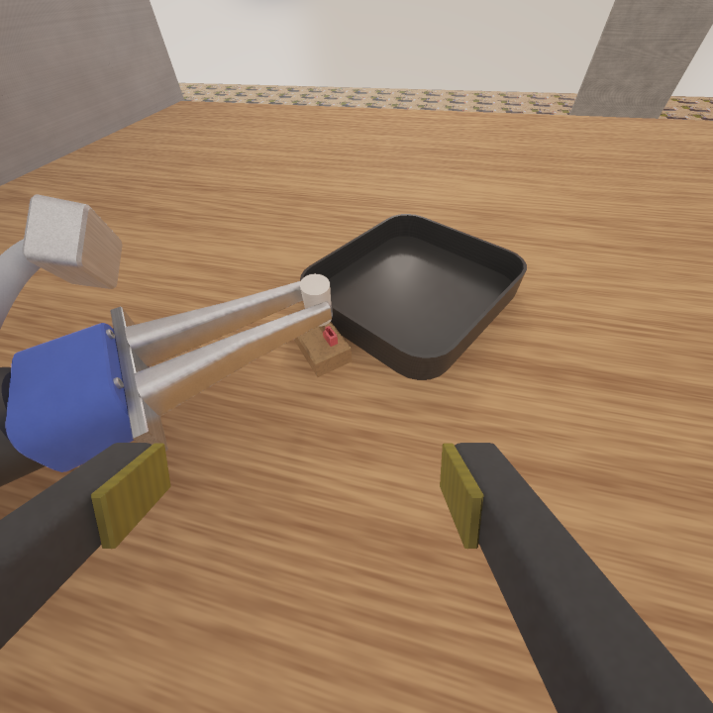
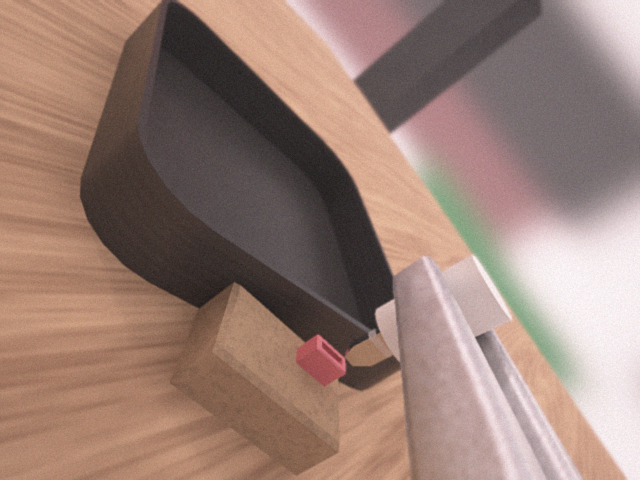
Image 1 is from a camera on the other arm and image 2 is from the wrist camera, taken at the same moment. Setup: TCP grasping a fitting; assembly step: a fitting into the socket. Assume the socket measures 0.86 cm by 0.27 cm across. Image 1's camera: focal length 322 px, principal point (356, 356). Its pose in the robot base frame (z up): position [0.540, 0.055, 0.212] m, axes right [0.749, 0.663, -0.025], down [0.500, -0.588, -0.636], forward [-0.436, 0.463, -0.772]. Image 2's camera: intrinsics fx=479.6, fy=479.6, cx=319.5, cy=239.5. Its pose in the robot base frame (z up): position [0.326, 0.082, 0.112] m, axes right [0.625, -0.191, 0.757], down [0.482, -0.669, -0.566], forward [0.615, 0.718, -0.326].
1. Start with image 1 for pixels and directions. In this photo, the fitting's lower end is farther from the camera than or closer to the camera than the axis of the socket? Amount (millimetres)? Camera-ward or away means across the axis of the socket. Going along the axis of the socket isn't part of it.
closer, 2 mm

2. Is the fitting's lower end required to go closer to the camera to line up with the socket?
no

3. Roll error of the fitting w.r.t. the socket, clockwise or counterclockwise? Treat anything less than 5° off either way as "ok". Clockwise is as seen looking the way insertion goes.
ok

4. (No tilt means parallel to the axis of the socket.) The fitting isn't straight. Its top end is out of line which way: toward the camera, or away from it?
toward
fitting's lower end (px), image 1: (321, 330)
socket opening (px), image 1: (329, 332)
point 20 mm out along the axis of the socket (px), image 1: (326, 309)
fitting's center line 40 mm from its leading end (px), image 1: (314, 284)
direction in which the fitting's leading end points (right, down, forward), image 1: [0.01, 0.57, 0.82]
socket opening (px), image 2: (332, 353)
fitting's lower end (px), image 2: (348, 360)
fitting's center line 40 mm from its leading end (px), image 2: (491, 286)
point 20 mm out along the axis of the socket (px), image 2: (392, 315)
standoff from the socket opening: 5 mm
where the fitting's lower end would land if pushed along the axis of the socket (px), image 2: (333, 369)
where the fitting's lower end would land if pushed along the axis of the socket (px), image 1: (322, 335)
